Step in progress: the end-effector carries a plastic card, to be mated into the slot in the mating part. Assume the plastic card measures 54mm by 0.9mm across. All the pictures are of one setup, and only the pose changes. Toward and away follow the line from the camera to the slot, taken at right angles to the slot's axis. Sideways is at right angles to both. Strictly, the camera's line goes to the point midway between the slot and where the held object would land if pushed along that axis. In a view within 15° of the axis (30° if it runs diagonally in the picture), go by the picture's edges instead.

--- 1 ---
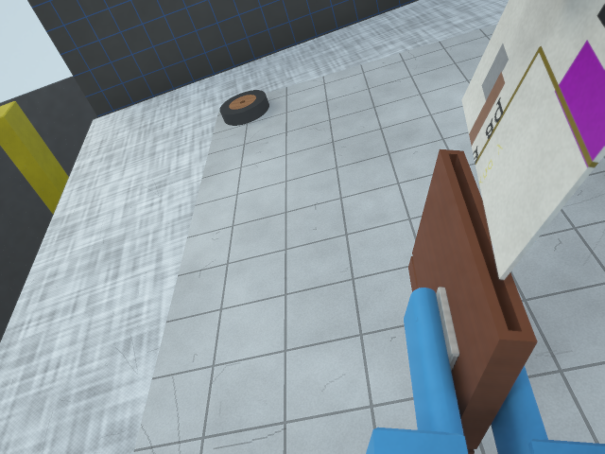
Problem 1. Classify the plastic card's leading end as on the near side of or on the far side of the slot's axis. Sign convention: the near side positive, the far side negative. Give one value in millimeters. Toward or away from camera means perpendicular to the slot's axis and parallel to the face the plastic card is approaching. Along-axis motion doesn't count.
-8.0

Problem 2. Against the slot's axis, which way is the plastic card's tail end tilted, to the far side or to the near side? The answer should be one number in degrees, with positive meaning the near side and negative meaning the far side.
6

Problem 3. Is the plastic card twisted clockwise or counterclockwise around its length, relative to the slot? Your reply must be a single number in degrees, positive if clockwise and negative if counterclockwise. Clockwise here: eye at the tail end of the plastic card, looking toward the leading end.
1

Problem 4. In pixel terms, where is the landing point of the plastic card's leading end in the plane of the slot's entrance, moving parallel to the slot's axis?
(470, 199)

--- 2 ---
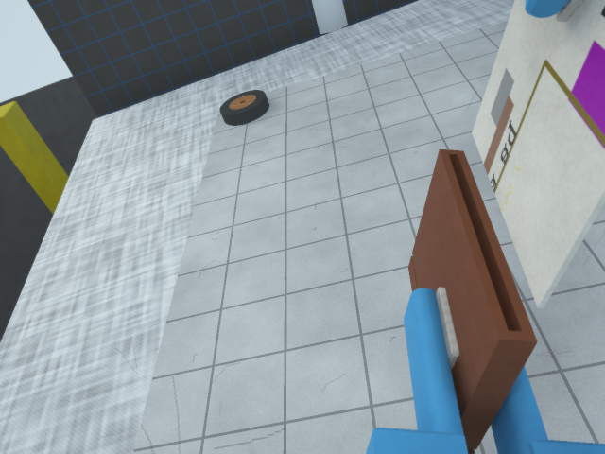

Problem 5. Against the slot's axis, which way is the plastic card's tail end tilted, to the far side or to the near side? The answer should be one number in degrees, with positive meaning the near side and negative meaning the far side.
1

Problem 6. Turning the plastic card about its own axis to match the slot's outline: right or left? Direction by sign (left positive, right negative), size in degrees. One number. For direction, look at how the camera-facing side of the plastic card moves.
-1

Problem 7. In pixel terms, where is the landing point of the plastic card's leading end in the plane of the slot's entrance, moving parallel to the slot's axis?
(491, 226)

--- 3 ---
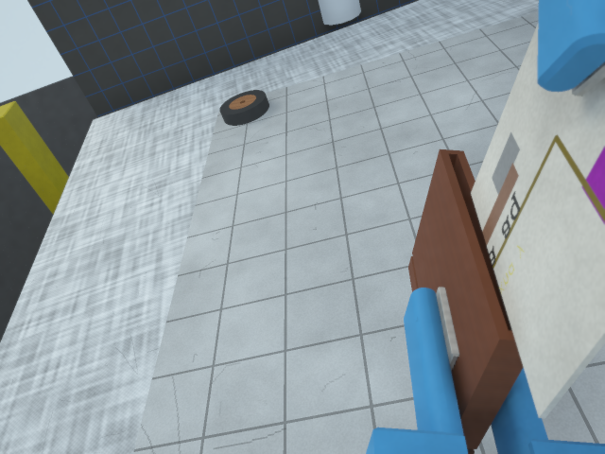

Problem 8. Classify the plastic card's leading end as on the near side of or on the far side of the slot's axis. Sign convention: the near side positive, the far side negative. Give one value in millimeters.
14.7

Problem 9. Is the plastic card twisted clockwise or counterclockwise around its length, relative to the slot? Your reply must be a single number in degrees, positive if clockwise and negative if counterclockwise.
2

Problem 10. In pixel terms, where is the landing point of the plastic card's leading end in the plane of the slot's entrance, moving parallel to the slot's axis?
(498, 281)

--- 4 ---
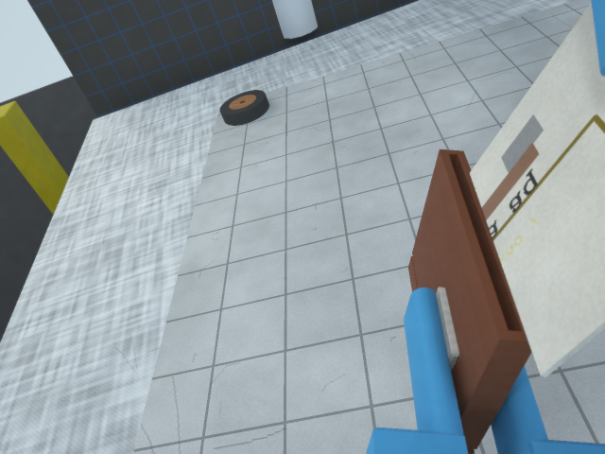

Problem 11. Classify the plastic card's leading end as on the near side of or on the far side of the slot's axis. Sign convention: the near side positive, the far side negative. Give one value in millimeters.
10.5

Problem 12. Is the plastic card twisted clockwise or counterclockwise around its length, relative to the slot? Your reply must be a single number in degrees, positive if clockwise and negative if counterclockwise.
2

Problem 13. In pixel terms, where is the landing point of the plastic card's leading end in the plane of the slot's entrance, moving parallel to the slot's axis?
(493, 264)

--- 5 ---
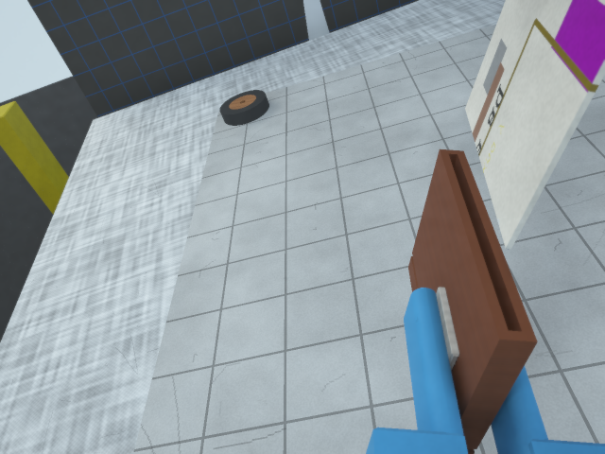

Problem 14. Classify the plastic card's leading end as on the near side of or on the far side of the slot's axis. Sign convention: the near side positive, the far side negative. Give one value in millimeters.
-6.0

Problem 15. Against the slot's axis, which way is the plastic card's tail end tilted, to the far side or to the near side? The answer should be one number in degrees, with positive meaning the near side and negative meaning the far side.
-3

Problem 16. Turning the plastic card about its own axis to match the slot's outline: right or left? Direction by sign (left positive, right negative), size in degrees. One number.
-5

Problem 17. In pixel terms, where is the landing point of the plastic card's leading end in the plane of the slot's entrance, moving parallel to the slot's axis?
(469, 204)

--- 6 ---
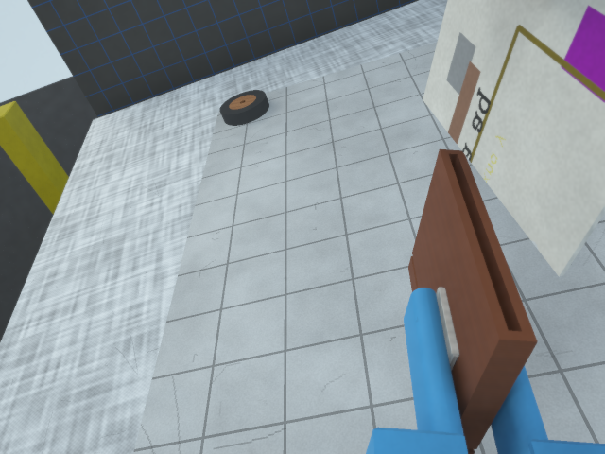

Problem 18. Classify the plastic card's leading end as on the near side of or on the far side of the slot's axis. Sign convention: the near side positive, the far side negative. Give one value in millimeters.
-1.9

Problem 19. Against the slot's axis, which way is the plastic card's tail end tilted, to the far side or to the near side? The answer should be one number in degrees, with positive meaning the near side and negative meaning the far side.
5

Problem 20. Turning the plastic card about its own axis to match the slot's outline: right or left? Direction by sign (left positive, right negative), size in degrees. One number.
17

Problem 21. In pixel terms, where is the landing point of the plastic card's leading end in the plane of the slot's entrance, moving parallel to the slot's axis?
(465, 215)
